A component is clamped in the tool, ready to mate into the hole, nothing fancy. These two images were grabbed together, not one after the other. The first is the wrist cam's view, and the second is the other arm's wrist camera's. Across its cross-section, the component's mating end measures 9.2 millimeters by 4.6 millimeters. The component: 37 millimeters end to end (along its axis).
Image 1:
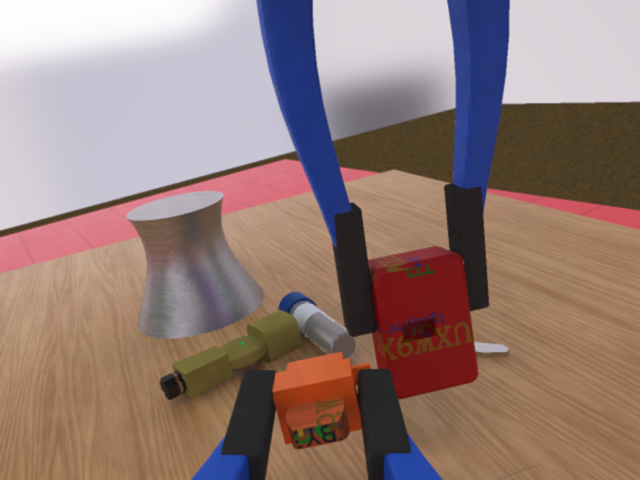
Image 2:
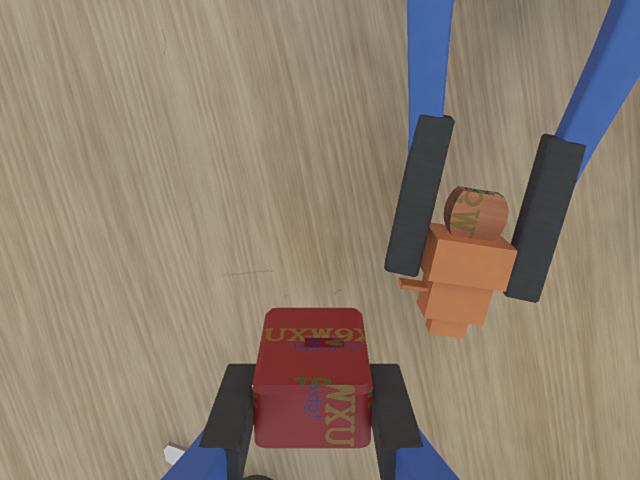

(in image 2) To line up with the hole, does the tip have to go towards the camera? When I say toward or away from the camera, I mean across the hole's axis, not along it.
Yes

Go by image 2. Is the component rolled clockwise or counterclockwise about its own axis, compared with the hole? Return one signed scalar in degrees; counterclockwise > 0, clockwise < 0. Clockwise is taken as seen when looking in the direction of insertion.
3

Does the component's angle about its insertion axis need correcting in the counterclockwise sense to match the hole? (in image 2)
No.

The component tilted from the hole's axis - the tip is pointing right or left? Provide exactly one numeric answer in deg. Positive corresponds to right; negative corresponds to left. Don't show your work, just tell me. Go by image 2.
-9

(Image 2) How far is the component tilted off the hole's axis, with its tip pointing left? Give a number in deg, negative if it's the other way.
9

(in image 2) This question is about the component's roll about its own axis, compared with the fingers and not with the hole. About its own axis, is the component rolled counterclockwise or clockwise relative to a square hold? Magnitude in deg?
Counterclockwise, 12°

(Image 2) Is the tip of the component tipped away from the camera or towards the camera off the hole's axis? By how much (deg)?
Towards, 4°

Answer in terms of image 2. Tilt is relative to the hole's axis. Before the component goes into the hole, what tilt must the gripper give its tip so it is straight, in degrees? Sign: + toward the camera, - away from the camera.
-4°
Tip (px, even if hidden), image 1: (318,364)
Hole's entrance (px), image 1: (419,331)
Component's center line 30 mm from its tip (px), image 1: (317,419)
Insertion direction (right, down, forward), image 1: [-0.16, -0.13, 0.98]
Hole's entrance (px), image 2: (324,341)
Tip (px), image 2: (444,332)
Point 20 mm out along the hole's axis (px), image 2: (324,267)
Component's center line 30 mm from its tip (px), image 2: (473,220)
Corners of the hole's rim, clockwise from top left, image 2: (305,336), (343,336), (344,346), (304,346)
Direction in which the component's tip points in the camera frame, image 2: [-0.17, 0.94, 0.31]
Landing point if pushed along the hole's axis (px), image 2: (443,335)
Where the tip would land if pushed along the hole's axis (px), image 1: (317,363)
